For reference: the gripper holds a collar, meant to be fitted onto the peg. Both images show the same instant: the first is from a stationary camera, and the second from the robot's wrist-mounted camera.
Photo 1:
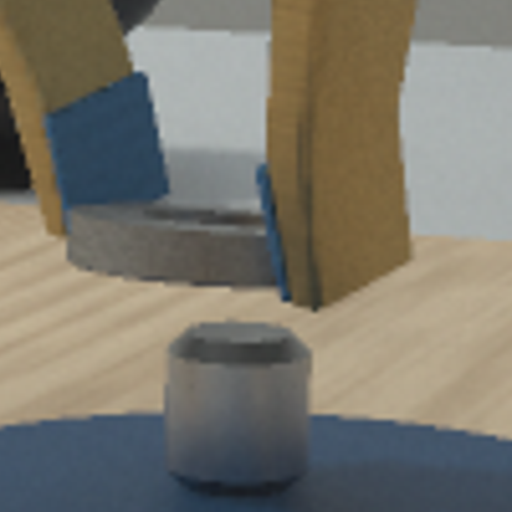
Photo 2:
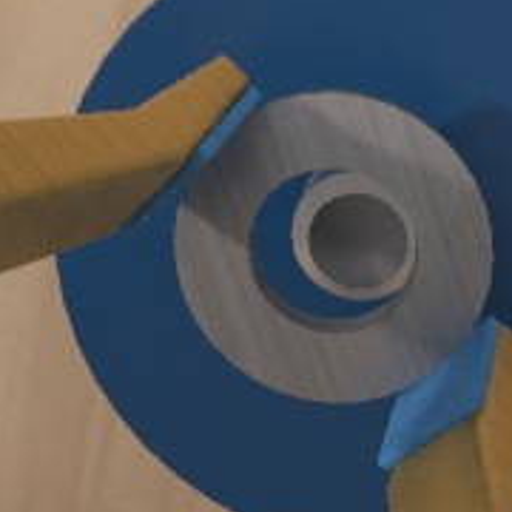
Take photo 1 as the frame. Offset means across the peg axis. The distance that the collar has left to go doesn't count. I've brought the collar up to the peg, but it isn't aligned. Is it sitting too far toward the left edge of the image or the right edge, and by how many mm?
The left edge, 2 mm
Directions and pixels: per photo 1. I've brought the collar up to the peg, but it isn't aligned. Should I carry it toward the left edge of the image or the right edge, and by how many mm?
The right edge, 2 mm
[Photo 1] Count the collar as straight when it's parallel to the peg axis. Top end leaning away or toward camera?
away
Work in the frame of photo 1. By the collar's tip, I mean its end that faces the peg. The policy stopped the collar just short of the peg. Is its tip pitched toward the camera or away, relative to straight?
Its tip is pitched toward the camera.
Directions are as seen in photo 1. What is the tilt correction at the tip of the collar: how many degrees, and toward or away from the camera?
4° away from the camera
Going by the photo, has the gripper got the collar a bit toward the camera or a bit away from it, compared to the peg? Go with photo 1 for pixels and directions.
A bit away from the camera, 2 mm.
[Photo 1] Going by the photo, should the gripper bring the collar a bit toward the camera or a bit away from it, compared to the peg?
A bit toward the camera, 2 mm.
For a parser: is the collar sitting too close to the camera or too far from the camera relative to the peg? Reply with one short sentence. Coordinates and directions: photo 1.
It is too far from the camera.
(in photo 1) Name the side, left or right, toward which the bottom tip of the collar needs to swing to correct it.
right
